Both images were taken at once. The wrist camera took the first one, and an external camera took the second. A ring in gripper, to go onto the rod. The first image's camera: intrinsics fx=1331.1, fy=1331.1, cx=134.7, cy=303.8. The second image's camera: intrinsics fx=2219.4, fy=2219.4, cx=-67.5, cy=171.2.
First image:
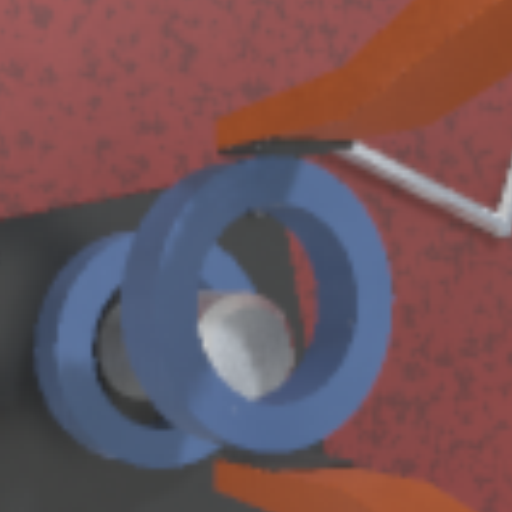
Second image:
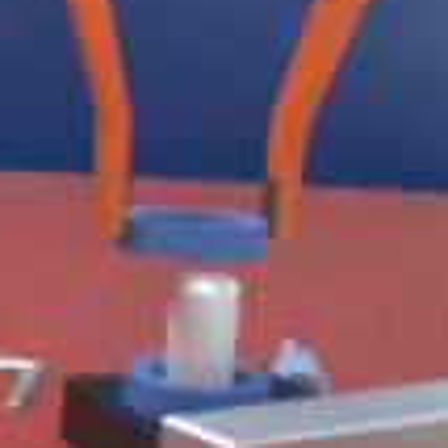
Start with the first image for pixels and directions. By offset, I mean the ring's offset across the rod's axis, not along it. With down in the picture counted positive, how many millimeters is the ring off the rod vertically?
-7.1 mm
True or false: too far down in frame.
False
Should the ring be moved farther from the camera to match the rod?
Yes
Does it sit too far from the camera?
No.
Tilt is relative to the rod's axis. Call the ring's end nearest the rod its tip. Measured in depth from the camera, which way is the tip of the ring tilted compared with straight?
Toward the camera
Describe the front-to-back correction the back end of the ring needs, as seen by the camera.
Leaning toward the camera
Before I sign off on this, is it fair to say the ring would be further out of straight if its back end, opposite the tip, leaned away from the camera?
Yes
